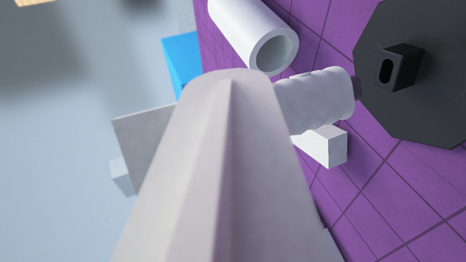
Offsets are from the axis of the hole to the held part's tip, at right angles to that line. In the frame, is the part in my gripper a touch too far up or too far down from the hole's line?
down
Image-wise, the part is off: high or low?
Low
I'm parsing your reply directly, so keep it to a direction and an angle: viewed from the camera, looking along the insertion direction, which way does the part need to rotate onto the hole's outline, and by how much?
clockwise 26.1°
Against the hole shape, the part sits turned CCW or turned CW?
CCW
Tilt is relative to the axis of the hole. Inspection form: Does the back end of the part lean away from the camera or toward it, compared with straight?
The back end leans 2.9° toward the camera.
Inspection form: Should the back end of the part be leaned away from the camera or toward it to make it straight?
The back end should be leaned 2.9° away from the camera.
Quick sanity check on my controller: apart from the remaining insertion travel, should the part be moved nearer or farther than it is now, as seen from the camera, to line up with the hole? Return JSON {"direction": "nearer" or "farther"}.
{"direction": "farther"}
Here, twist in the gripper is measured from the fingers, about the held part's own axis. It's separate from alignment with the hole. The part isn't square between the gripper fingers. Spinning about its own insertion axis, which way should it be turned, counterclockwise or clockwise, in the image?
clockwise
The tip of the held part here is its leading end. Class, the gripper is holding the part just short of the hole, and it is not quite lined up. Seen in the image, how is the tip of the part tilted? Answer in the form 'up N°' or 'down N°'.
down 1.7°
